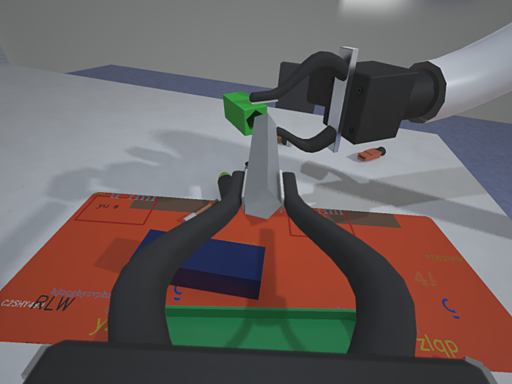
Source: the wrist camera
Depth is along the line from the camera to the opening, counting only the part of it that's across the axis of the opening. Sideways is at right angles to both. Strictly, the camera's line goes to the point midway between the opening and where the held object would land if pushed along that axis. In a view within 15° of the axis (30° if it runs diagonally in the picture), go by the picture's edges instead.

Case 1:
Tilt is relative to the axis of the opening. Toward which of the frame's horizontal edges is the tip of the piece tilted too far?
Toward the top edge
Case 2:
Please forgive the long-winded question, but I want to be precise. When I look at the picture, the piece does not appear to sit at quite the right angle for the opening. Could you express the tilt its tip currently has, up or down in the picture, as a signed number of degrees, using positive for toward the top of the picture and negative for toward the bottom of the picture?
+16.9°
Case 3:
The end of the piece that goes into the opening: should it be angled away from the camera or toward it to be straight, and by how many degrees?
Toward the camera, 22.1°
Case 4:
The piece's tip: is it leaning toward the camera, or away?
away
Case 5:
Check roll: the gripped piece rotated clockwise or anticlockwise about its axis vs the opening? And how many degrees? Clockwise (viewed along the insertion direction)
clockwise, 18.0 deg
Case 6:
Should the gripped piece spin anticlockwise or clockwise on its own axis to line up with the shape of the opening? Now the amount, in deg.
anticlockwise, 18.0 deg
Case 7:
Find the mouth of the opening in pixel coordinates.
(256,121)
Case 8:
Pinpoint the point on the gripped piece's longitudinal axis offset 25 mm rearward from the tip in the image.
(263,137)
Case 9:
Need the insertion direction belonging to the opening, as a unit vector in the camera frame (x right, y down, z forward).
[-0.43, -0.54, 0.73]
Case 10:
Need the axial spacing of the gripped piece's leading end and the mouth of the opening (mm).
14.8 mm
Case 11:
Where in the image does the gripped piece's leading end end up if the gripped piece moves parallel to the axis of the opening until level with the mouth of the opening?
(255,117)
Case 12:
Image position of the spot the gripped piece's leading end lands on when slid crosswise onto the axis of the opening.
(264,127)
